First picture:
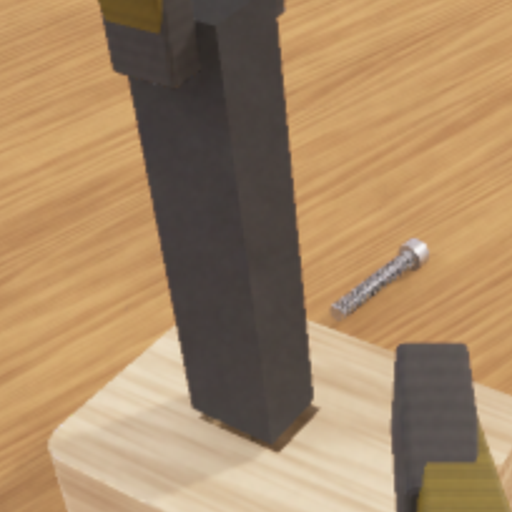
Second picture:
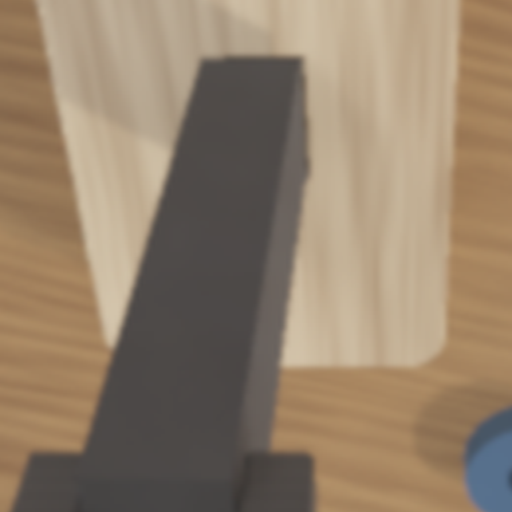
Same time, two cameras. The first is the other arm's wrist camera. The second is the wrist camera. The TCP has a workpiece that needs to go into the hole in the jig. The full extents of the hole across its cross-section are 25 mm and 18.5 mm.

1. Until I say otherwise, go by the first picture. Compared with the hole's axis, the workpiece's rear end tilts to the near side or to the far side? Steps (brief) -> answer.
Leading end at [253, 404]
50 mm back along its center line: [229, 242]
If it were straight, that would be at [229, 238]
The difference has a component of 4.1 px to the near side
At about 2.56 px/mm, that's 4.1 / 2.56 = 1.6 mm
Its rear end leans asin(1.6 / 50) = 2° that way, so its leading end points to the far side
So: near side
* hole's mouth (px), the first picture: [259, 413]
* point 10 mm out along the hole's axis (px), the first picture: [255, 383]
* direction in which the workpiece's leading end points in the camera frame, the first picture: [0.08, 0.73, 0.68]
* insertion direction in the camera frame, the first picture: [0.08, 0.75, 0.66]
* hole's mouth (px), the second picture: [260, 120]
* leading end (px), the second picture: [255, 120]
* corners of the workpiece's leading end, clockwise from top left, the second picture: [200, 57], [300, 57], [306, 180], [214, 179]
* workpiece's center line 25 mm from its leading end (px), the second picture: [241, 190]
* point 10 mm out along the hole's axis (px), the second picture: [255, 145]
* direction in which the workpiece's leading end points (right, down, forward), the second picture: [0.03, -0.71, 0.71]
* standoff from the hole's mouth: 3.0 mm
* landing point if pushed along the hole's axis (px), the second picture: [257, 113]
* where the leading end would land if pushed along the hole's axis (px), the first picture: [254, 412]
